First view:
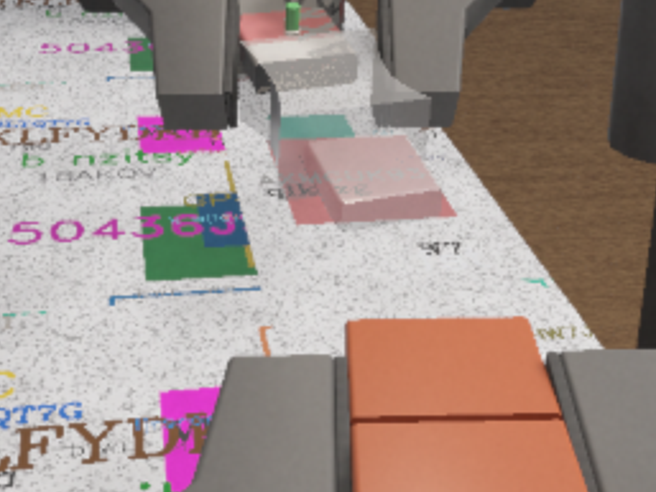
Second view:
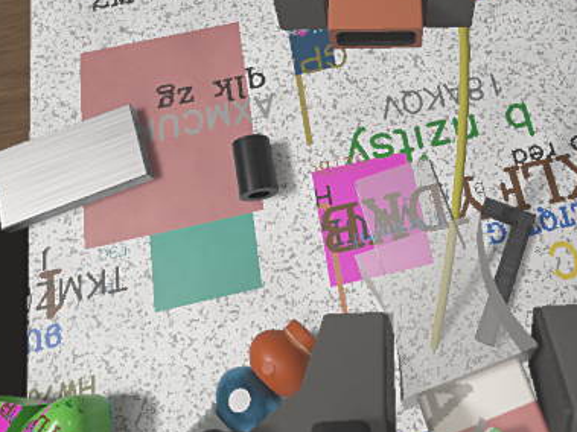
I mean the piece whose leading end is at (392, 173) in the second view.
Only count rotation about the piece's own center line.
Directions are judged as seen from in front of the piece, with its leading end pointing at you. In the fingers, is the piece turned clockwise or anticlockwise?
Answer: Clockwise

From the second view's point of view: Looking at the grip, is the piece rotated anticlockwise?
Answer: Yes
